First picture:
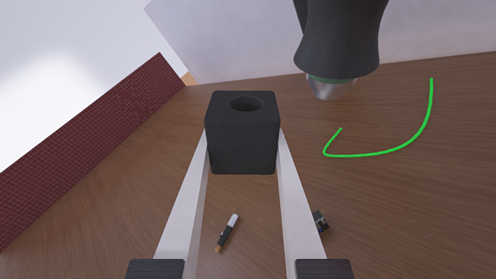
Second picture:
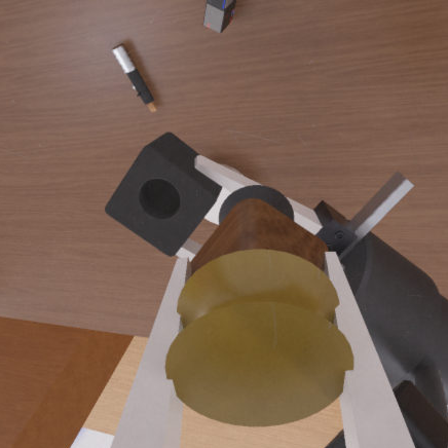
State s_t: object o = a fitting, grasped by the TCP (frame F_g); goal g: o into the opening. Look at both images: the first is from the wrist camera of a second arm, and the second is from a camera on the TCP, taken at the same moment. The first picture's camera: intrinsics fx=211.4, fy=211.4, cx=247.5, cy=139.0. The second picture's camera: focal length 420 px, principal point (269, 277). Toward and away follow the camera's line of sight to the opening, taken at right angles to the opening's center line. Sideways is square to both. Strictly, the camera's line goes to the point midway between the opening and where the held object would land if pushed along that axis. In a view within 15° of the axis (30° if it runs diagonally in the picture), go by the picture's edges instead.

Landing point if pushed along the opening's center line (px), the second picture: (258, 187)
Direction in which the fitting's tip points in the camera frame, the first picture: [0.10, 0.69, 0.72]
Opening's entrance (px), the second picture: (159, 199)

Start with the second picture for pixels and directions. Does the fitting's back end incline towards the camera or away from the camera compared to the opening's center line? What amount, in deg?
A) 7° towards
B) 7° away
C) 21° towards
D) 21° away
B

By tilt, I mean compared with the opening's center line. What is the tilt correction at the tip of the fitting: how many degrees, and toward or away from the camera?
7° away from the camera
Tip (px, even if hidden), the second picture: (256, 202)

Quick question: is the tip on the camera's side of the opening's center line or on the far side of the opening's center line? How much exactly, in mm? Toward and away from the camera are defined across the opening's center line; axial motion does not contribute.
Camera's side, 24 mm

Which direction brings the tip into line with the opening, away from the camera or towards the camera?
Away
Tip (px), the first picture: (327, 92)
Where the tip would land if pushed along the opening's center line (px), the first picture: (316, 135)
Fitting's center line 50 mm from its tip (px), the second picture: (258, 295)

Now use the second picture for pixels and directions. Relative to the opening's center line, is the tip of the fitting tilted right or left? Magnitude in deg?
Left, 8°

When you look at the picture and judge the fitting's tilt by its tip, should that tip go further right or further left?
The tip should go further right.
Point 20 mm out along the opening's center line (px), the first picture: (246, 62)
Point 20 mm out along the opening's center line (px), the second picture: (144, 216)
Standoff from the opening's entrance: 18 mm
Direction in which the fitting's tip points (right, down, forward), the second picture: [-0.04, -0.61, 0.79]
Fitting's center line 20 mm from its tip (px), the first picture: (340, 30)
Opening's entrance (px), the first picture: (246, 102)

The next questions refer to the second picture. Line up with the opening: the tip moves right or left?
Left

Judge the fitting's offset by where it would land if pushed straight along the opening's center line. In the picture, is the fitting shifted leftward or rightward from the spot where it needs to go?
It's shifted rightward.
